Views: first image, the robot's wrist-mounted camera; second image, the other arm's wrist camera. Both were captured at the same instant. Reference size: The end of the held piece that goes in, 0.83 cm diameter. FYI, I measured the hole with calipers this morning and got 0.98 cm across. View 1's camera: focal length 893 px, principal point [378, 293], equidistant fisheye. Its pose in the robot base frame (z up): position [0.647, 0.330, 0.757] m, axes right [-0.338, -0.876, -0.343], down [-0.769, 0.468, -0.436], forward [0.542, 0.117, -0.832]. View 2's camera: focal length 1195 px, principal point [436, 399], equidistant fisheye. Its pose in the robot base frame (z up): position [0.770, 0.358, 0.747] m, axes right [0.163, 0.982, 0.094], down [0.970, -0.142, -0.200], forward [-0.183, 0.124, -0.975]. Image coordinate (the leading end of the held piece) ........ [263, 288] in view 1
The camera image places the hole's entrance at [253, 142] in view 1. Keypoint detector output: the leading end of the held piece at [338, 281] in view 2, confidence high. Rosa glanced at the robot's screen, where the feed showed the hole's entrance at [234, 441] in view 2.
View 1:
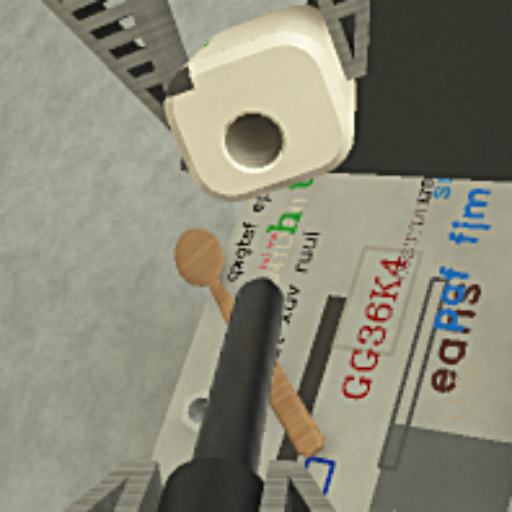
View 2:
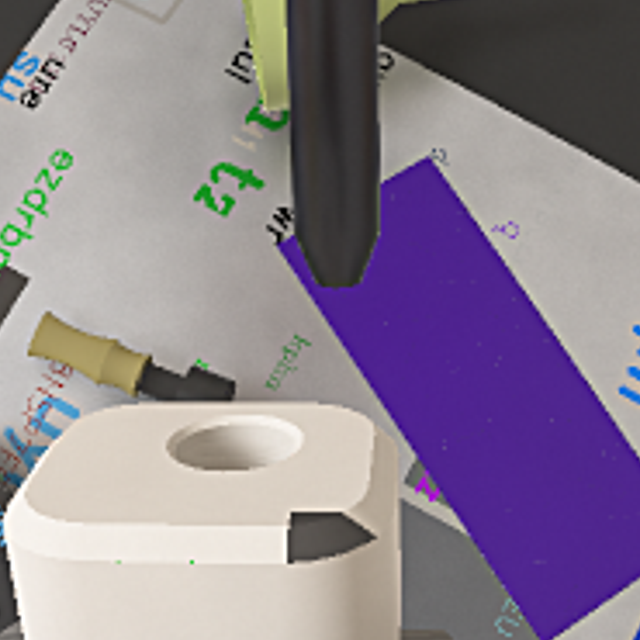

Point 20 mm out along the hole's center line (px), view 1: [237, 179]
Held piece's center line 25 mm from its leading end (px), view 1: [246, 361]
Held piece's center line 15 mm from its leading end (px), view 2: [334, 125]
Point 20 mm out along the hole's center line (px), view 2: [219, 194]
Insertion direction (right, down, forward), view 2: [0.00, 0.93, 0.38]
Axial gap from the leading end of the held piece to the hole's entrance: 6.2 mm
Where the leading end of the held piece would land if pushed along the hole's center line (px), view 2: [340, 342]
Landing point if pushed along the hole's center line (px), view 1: [266, 273]
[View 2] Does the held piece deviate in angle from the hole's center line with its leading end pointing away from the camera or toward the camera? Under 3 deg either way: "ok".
ok
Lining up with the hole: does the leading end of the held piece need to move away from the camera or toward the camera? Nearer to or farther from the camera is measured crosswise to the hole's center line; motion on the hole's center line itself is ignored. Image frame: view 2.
Toward
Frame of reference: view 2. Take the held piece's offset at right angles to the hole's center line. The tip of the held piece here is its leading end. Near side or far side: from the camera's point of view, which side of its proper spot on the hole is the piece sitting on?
Far side
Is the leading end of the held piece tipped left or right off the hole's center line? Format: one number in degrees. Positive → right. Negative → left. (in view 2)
0.2
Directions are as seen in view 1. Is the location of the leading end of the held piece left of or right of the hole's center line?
Right
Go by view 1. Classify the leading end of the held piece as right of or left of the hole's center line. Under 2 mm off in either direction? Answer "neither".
Right
